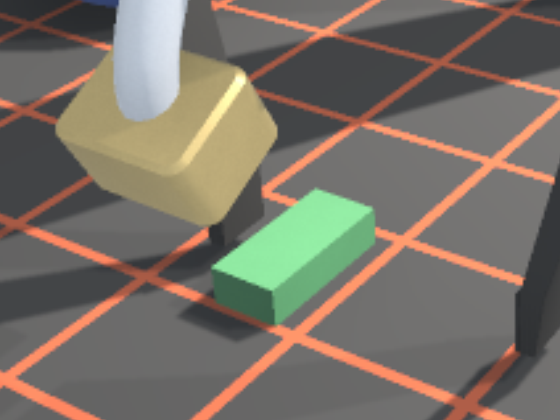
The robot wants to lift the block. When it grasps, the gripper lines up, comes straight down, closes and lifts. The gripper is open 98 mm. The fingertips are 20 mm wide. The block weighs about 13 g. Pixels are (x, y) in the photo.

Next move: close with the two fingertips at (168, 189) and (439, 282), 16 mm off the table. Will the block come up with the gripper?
No
